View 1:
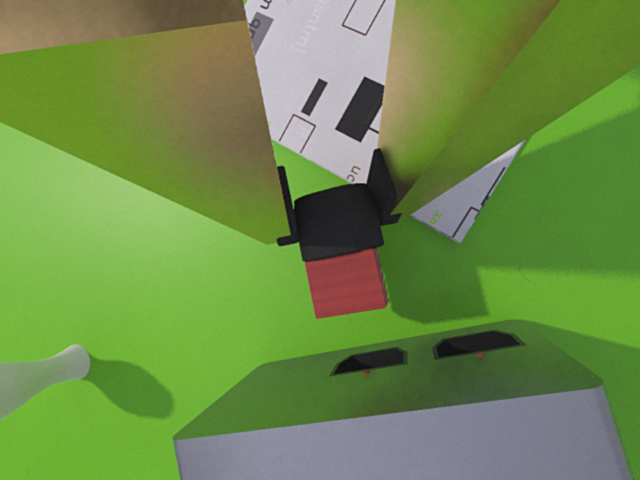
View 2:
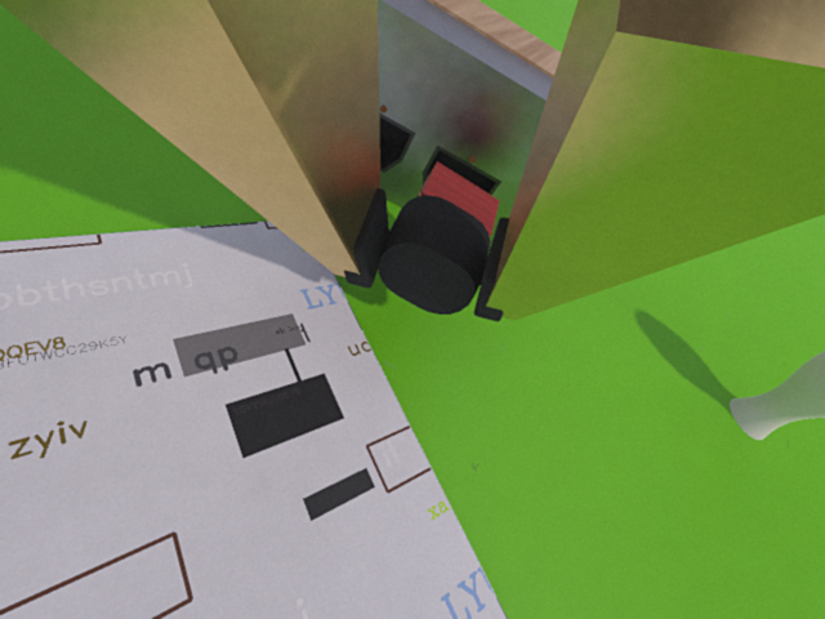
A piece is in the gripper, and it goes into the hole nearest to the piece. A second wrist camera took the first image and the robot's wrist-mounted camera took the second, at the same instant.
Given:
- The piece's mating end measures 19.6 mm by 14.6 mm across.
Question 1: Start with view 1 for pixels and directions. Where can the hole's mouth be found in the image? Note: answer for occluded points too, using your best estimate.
[370, 359]
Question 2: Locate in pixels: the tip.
[355, 308]
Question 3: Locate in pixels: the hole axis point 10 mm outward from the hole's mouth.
[362, 326]
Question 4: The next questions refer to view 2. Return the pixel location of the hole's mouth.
[456, 185]
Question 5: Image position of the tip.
[455, 200]
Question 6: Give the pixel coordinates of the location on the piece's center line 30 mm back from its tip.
[430, 269]
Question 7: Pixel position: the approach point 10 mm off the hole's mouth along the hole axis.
[451, 202]
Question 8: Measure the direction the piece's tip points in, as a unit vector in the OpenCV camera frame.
[0.26, -0.68, 0.69]
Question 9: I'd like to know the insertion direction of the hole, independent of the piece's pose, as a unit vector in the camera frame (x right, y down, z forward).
[0.22, -0.70, 0.68]
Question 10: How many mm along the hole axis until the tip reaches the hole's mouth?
16.6 mm
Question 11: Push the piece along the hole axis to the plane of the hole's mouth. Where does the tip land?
[463, 170]
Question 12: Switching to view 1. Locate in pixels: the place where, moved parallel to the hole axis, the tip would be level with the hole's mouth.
[369, 366]
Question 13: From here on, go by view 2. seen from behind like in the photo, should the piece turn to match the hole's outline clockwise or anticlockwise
anticlockwise
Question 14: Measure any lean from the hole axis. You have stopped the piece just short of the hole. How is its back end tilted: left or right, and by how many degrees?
Left, 2.1°
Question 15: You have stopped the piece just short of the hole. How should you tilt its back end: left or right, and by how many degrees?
Right, 2.1°
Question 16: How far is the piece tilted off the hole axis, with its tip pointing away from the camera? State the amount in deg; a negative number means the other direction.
0.5
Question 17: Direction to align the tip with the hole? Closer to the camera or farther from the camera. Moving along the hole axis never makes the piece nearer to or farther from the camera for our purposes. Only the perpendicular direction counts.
farther
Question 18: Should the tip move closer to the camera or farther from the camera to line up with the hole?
farther
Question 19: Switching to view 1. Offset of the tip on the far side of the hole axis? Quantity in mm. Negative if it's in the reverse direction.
-5.6
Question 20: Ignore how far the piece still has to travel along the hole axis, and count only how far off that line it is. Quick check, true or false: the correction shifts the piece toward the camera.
False
